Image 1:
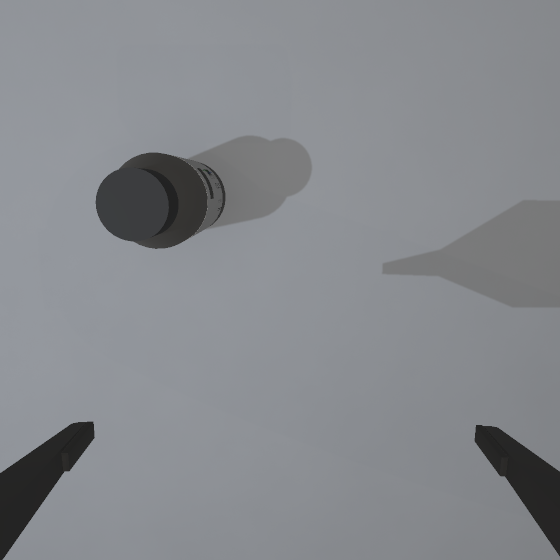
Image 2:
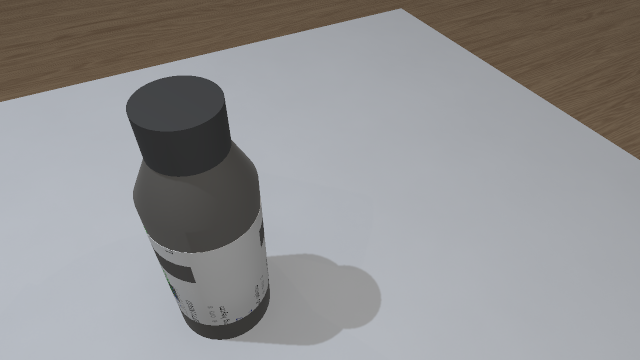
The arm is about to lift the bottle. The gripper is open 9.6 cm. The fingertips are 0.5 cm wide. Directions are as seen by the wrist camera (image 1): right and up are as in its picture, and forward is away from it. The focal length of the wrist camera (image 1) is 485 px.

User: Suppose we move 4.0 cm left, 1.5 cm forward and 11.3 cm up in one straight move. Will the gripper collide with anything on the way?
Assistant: No.

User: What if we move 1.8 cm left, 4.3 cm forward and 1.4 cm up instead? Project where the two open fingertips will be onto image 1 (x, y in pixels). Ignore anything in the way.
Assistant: (90, 348) and (372, 350)

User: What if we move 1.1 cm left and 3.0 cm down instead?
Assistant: (52, 549) and (431, 553)

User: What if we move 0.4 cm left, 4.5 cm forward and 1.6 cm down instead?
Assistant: (131, 434) and (409, 437)

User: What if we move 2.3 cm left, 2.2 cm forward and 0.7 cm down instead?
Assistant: (46, 429) and (369, 432)
